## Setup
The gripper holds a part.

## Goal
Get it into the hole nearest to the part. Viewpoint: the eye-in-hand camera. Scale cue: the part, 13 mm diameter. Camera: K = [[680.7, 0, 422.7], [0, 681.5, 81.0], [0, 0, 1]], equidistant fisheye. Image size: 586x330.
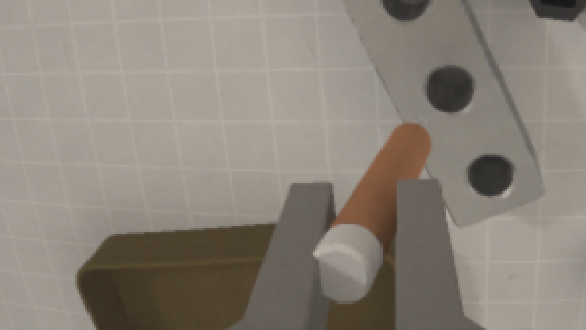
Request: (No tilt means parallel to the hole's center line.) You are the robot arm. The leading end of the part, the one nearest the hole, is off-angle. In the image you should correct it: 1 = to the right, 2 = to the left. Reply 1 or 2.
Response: 2
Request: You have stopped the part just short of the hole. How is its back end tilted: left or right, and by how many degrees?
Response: Left, 6°
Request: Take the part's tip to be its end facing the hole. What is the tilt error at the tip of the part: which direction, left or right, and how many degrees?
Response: Right, 6°
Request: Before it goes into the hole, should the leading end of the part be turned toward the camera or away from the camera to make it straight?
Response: toward
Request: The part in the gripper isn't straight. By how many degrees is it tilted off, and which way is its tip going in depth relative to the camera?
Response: 4°, tip away from the camera
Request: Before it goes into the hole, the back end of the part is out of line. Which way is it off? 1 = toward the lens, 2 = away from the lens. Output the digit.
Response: 1
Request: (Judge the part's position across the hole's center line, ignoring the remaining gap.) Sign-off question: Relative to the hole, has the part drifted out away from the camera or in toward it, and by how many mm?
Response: Out away from the camera, 1.6 mm
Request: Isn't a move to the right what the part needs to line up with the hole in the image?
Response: Yes
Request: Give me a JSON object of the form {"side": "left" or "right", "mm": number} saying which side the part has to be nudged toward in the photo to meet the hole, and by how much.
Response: {"side": "right", "mm": 8.0}
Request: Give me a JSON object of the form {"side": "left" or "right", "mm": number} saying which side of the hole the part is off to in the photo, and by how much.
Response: {"side": "left", "mm": 8.0}
